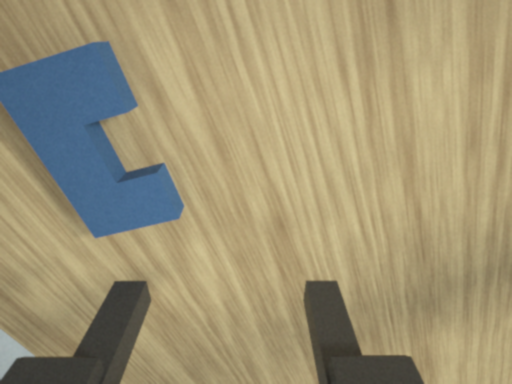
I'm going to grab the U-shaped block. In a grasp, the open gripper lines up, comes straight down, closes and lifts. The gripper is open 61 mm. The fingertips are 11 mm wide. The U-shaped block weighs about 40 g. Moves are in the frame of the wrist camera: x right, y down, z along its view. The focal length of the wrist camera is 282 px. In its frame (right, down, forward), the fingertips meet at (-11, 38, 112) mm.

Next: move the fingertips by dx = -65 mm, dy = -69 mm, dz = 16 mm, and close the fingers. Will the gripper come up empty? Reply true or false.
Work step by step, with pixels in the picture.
Open fingertips: (19, 124) and (154, 125)
Their height above the table: 7 mm
Way in: clear.
The fingers overlap it by 6 mm from their tips.
Width at the pads: 39 mm
Once gripped, the pads press on it about 15° from head-on.
Weight: about 40 g
Center of mass: (96, 153), 17 mm horizontally from the middle of where it's gripped
The pads can hold that.
Answer: false
